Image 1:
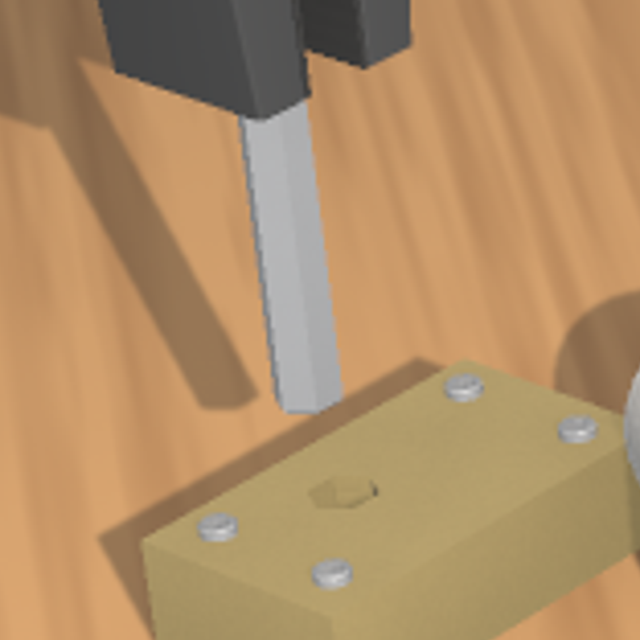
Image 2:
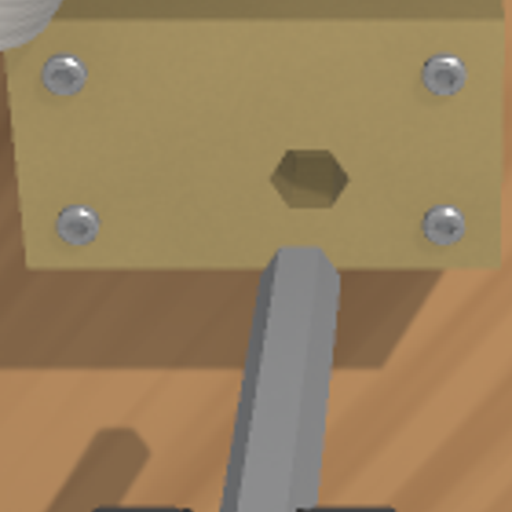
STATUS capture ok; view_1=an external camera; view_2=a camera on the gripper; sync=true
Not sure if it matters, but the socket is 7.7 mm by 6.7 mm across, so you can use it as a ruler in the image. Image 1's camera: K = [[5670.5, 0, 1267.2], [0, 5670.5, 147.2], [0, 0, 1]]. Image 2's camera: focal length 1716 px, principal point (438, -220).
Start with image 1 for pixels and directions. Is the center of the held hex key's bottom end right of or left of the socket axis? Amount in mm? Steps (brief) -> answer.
Tip at (309, 401), socket at (343, 492)
Gap along the axis ≈ 9.5 mm
Pushed straight in, it lands at (320, 482)
Its miss has a component of 21.2 px left
Scale that way ≈ 9.92 px/mm
Offset = 21.2 / 9.92 = 2.1 mm
Answer: Left, 2.1 mm
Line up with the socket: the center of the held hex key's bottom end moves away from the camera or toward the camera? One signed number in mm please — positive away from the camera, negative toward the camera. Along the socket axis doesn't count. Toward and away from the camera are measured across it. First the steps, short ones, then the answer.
Image 1: tip at (309, 401), socket at (343, 492)
Image 2: tip at (301, 273), socket at (309, 179)
Let g be the gap along the axis, d the offset away from image 1's camera, and s the offset to the right in image 1
s ≈ -2.1 mm
In image 1 it looks 9.7 mm out along the axis: 0.88 g + 0.48 d = 9.7
In image 2 it looks 0.3 mm across the axis (right is positive): -0.54 d - 0.84 s = 0.3
Solving: g = 9.5 mm, d = 2.7 mm
Answer: -2.7
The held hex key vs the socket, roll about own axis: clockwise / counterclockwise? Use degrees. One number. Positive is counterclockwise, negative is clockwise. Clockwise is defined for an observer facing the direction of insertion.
0
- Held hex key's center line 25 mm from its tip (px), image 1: (280, 180)
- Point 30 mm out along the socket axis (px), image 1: (308, 231)
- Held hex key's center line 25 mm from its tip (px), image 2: (272, 479)
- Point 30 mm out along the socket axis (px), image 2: (282, 400)
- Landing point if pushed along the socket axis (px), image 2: (308, 210)
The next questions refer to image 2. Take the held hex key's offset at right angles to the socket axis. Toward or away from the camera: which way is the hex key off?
Away from the camera
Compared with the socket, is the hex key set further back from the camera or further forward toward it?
Further back
